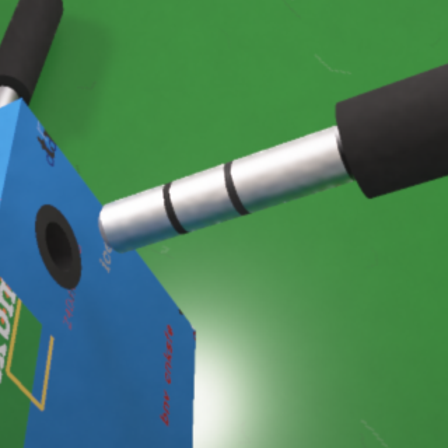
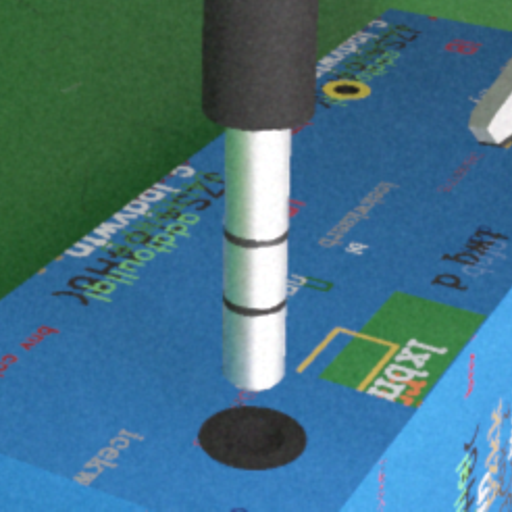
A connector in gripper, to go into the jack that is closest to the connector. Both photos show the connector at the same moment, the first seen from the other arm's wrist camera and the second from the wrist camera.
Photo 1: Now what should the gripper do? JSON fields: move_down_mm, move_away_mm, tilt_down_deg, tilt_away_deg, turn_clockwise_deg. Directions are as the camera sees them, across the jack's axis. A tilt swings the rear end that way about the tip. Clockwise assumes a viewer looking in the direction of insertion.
{"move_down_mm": 0.0, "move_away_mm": -0.1, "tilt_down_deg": 0, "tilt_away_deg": 0, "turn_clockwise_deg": 0}
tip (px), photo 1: (107,230)
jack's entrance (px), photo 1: (58,246)
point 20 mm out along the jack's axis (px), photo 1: (206,198)
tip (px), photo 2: (253,379)
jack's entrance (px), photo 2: (252,437)
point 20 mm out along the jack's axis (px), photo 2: (255,264)
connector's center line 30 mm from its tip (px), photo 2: (258,108)
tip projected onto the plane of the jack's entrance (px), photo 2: (251,437)
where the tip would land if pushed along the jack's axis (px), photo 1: (59,246)
